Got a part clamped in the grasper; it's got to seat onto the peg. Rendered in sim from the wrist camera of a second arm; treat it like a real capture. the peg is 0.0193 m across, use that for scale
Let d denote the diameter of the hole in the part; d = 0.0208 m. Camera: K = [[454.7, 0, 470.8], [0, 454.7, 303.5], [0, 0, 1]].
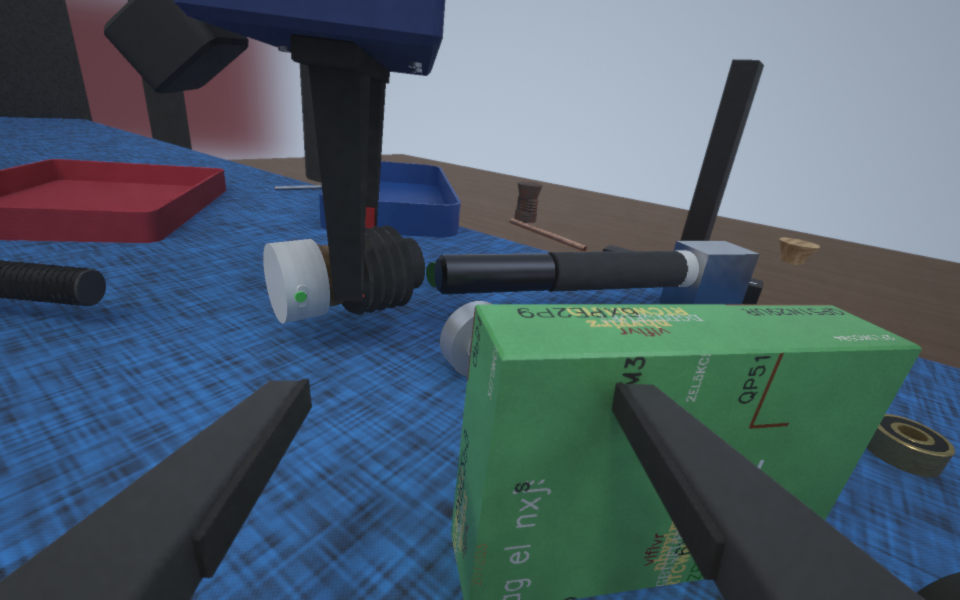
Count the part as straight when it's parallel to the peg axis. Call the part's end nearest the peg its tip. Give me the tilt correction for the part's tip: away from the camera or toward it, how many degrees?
Toward the camera, 17°
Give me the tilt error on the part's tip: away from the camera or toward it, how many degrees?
Away from the camera, 17°
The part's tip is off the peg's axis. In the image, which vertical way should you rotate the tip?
Down
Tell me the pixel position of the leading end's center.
(412, 263)
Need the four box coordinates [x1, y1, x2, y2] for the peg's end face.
[434, 258, 442, 290]
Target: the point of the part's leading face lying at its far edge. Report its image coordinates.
(401, 264)
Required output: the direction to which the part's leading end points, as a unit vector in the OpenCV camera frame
[0.81, -0.18, 0.56]
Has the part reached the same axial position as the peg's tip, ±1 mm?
no
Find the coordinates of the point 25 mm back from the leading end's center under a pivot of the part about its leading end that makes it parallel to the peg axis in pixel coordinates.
(358, 263)
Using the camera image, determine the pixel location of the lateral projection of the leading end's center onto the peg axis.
(414, 275)
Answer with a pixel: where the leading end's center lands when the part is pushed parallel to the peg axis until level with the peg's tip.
(436, 262)
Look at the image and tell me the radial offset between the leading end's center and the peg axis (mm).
6.5
